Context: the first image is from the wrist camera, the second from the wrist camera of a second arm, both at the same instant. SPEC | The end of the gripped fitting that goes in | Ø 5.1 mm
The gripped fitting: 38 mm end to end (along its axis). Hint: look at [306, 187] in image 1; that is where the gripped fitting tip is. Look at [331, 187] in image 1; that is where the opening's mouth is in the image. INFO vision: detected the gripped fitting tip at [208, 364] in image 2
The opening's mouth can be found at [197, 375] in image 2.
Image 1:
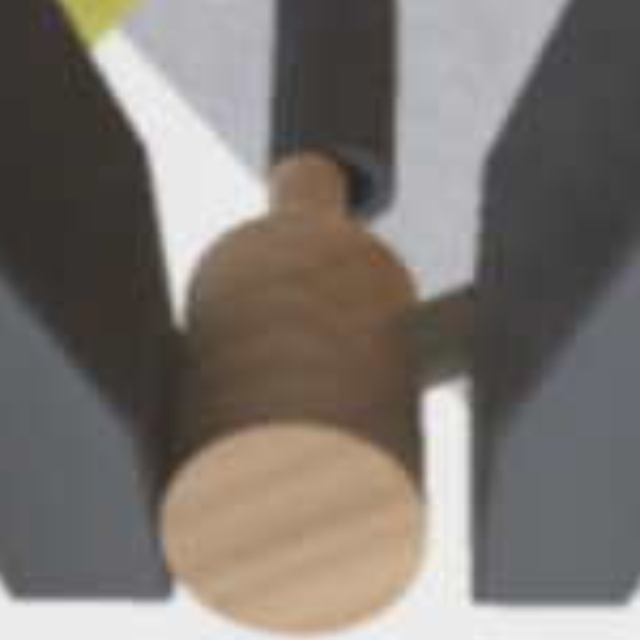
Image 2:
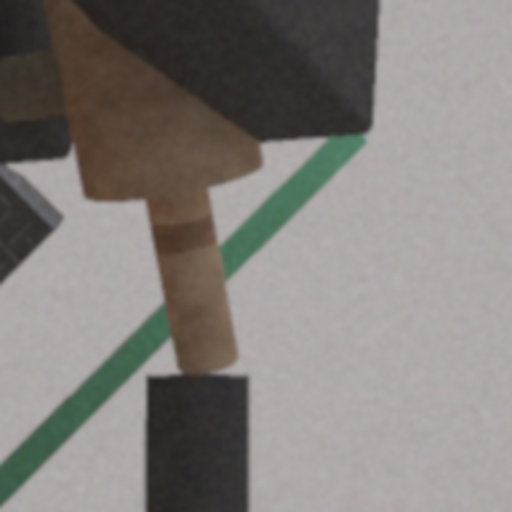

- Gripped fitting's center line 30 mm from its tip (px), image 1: [298, 451]
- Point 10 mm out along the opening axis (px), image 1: [328, 307]
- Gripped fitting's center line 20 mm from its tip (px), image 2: [163, 123]
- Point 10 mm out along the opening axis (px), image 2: [197, 254]
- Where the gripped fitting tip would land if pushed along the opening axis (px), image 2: [208, 375]
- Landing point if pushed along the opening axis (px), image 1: [307, 176]
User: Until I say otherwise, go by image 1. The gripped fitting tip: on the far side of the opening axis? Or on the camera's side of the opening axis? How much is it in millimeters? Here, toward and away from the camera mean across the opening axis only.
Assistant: Camera's side, 0.9 mm
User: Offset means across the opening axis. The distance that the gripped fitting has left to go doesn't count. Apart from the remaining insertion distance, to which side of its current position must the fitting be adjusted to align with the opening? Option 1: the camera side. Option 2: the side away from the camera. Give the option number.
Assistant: 2
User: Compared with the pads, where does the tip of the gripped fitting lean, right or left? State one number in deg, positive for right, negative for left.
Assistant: -0.5
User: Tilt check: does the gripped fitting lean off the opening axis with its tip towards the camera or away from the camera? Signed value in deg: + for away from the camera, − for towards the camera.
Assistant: 19.8
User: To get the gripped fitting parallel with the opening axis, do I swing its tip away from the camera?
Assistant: No
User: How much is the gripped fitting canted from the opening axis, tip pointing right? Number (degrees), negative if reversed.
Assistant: -0.2
